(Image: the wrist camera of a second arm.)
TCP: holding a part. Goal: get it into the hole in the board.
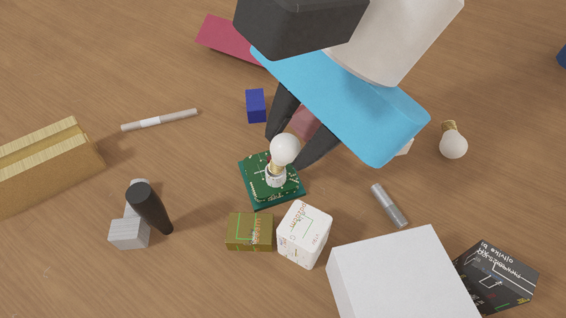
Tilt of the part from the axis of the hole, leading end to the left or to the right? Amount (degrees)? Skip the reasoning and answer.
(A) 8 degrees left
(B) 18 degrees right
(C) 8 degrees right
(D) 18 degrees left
D
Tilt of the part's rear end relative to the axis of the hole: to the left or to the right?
right
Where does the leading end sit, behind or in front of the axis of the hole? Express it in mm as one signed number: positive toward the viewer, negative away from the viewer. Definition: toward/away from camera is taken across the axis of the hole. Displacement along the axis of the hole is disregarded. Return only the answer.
0.9
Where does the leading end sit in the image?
[275, 168]
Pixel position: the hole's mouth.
[275, 169]
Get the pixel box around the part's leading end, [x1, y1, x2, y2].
[268, 162, 282, 174]
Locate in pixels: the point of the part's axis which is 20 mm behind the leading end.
[281, 155]
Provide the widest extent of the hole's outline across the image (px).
17 px
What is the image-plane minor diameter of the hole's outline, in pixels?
14 px
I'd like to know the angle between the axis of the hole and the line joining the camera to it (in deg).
33 degrees
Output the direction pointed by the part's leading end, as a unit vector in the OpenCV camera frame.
[-0.29, 0.57, 0.77]
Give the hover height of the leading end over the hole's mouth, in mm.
3.6 mm
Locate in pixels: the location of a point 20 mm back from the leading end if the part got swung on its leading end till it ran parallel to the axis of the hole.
[274, 155]
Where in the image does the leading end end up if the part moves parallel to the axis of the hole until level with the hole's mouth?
[275, 170]
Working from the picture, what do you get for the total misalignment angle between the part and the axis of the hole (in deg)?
18 degrees
